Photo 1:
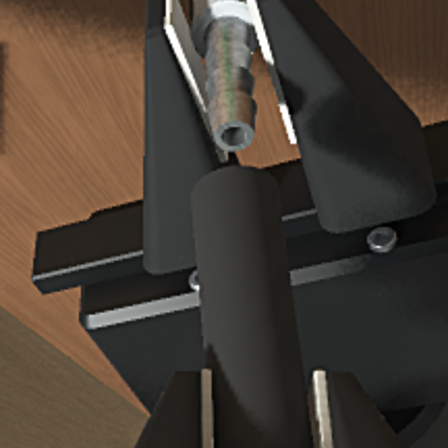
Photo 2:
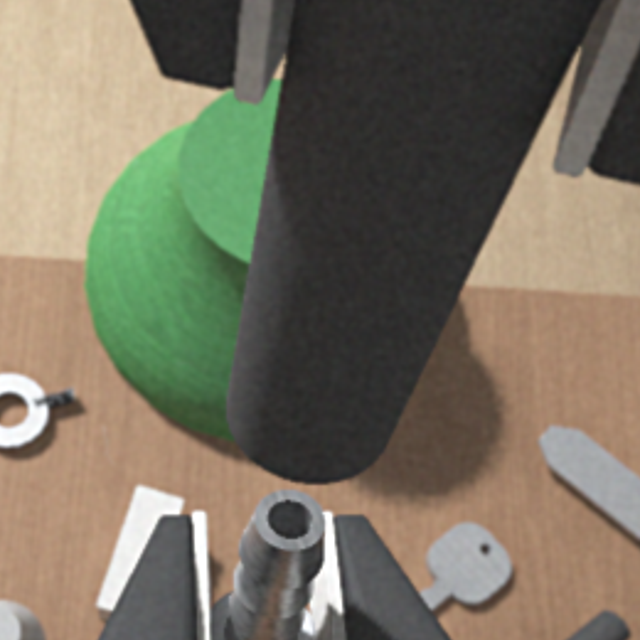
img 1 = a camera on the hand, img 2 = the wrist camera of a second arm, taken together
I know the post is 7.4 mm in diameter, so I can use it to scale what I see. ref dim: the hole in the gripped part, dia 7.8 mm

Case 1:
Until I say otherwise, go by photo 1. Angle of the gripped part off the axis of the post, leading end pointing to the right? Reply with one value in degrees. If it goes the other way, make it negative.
-2
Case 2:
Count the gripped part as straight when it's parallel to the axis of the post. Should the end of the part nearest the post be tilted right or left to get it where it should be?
right
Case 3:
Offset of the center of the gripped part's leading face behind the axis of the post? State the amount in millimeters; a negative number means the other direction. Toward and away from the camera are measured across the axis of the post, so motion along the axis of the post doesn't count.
-1
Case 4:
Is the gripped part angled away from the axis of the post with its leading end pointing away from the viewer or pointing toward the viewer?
Toward
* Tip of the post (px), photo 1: (234, 136)
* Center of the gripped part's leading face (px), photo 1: (234, 192)
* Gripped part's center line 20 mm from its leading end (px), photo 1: (248, 321)
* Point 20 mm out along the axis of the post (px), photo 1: (241, 244)
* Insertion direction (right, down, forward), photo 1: [-0.01, -0.86, 0.50]
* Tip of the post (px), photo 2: (290, 519)
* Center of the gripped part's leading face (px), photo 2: (308, 412)
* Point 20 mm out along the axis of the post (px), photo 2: (331, 354)
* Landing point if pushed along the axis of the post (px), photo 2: (287, 503)
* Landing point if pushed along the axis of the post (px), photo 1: (230, 129)
